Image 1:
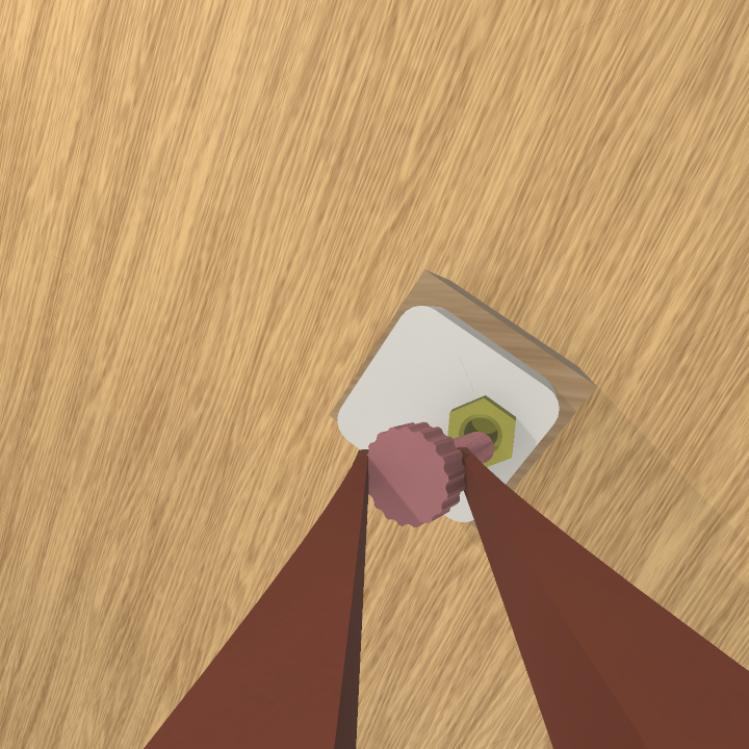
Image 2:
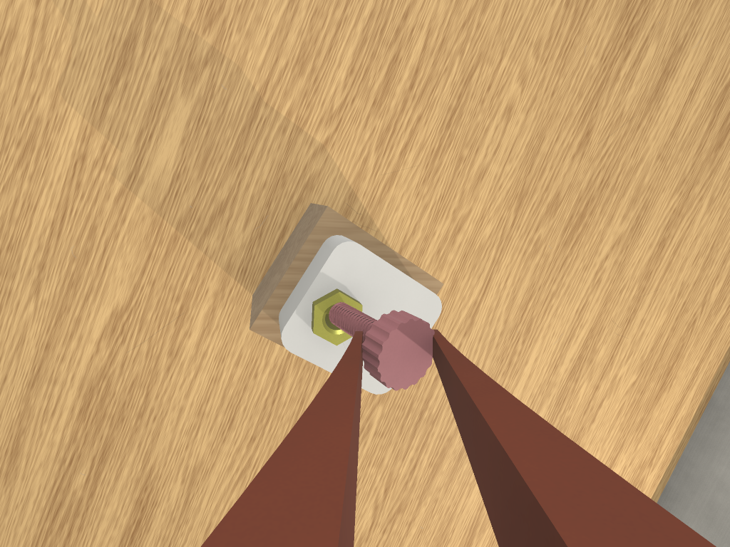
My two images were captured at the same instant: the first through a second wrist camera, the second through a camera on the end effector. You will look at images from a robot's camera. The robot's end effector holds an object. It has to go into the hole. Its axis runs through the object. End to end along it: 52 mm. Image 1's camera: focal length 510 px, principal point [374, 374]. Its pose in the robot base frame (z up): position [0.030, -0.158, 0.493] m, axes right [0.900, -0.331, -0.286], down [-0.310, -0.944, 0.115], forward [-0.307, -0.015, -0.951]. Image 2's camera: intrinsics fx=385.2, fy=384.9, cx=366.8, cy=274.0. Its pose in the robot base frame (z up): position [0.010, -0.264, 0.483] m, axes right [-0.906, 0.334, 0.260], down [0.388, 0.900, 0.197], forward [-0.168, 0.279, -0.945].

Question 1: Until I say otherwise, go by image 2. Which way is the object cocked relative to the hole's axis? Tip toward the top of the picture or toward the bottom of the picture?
up
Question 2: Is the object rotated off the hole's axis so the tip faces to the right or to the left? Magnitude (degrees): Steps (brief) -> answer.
Tip at [338, 313]
50 mm back along its center line: [404, 352]
If it were straight, that would be at [365, 353]
The difference has a component of 42.1 px to the right
At about 2.58 px/mm, that's 42.1 / 2.58 = 16.3 mm
Its tail end leans asin(16.3 / 50) = 19° that way, so its tip points to the left
Answer: left, 19°
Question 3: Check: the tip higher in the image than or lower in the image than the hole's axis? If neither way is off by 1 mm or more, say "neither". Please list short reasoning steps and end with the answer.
Tip at [338, 313], hole at [338, 319]
Gap along the axis ≈ 3.0 mm
Pushed straight in, it lands at [337, 311]
Its miss has a component of 7.5 px toward the top of the picture
Scale that way ≈ 1.94 px/mm
Offset = 7.5 / 1.94 = 3.9 mm
Answer: higher
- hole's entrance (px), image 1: [480, 434]
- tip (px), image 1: [479, 447]
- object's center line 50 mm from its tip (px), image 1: [407, 475]
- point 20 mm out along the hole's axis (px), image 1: [475, 448]
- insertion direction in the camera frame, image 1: [0.29, -0.11, 0.95]
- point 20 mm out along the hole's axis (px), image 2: [346, 332]
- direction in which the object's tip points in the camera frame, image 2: [-0.56, -0.22, 0.80]
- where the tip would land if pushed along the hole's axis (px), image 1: [480, 445]
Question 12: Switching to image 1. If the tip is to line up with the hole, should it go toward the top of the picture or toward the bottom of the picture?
up
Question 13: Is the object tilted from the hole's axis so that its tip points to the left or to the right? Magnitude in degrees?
right, 19°
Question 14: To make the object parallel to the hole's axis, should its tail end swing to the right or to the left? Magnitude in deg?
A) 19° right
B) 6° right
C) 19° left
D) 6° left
A
